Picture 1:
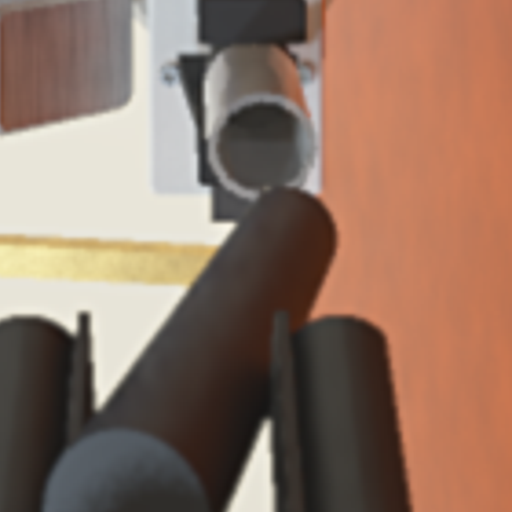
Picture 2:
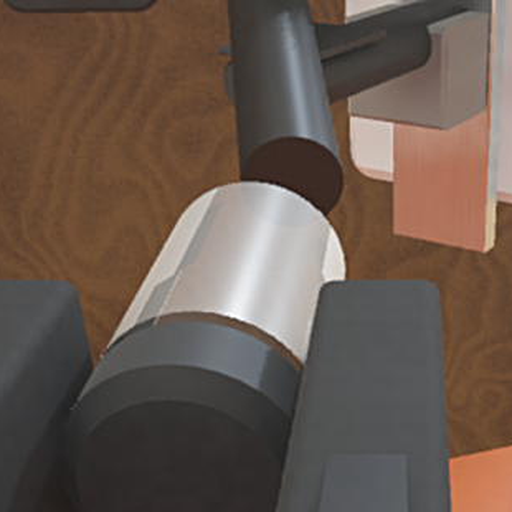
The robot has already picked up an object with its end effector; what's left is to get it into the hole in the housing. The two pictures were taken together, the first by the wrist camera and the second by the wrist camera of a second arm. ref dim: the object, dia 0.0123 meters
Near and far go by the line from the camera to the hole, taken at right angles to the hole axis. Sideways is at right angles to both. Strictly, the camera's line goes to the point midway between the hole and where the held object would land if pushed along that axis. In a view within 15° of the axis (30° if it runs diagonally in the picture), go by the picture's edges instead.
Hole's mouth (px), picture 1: (262, 146)
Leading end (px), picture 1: (289, 235)
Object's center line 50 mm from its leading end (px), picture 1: (198, 395)
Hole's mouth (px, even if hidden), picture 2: (257, 268)
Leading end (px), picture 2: (292, 183)
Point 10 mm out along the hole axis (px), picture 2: (270, 229)
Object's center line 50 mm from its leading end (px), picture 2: (268, 5)
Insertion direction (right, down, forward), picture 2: [0.00, 0.55, -0.83]
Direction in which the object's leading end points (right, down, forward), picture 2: [0.16, 0.73, -0.67]
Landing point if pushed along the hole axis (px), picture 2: (260, 283)
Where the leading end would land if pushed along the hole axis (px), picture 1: (272, 147)
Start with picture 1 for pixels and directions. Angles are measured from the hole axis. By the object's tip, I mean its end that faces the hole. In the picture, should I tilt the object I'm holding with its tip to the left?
Yes
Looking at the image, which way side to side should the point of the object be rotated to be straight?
Left
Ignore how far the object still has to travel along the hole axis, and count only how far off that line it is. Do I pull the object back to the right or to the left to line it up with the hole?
left
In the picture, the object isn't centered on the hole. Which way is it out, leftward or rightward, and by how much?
Rightward, 1.5 mm
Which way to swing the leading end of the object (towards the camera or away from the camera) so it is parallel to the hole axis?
Towards
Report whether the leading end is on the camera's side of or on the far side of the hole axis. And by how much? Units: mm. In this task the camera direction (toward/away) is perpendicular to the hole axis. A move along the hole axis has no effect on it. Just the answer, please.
Far side, 0.4 mm
